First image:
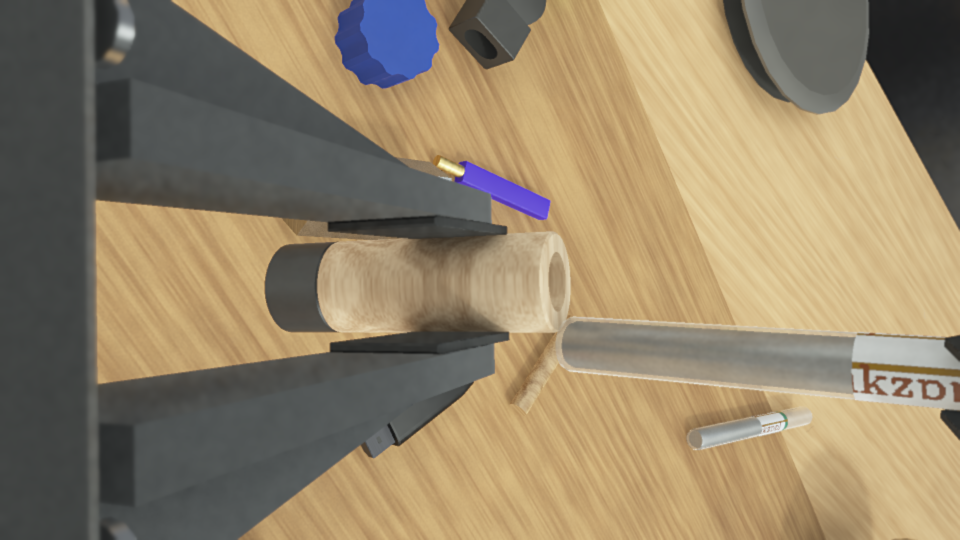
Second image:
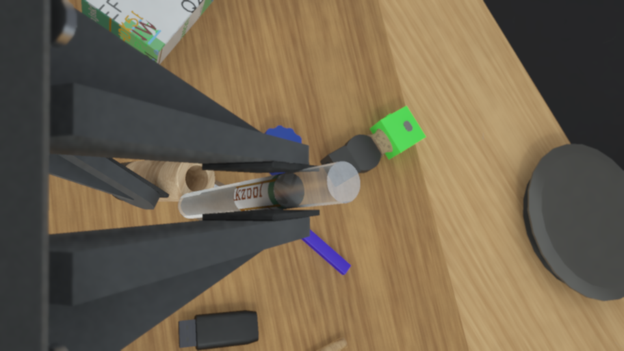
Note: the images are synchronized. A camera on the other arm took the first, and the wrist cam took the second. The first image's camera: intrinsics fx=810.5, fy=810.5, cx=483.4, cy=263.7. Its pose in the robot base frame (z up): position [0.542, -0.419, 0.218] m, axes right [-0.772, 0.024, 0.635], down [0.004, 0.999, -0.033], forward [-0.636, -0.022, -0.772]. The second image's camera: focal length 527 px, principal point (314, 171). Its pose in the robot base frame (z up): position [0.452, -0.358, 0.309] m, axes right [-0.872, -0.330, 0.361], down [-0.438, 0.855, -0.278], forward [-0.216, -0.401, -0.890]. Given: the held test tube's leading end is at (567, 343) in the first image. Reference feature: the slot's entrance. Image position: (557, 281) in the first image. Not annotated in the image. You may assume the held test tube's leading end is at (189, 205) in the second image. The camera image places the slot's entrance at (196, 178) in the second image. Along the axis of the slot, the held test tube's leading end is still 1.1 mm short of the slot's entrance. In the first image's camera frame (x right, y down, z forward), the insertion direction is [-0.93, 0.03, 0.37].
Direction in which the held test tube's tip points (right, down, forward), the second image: [-0.57, 0.11, 0.81]
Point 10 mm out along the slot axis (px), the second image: (213, 178)
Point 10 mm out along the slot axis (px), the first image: (616, 280)
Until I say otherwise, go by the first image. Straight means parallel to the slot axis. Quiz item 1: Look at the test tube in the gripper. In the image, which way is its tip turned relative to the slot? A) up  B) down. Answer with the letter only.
A
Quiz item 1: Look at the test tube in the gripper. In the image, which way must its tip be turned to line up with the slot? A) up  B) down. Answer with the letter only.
B
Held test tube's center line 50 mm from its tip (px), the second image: (256, 195)
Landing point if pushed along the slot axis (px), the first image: (561, 343)
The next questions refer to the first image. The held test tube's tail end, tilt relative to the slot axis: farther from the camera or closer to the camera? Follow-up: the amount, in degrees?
Closer, 12.8°
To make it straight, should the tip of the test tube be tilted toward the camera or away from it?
The tip should be tilted 12.8° toward the camera.
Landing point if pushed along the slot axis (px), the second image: (187, 205)
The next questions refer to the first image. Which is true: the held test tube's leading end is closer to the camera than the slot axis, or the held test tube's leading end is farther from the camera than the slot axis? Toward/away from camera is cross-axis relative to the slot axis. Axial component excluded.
Farther
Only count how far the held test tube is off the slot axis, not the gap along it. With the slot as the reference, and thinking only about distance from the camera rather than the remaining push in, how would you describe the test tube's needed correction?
Closer to the camera
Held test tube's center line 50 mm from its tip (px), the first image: (900, 369)
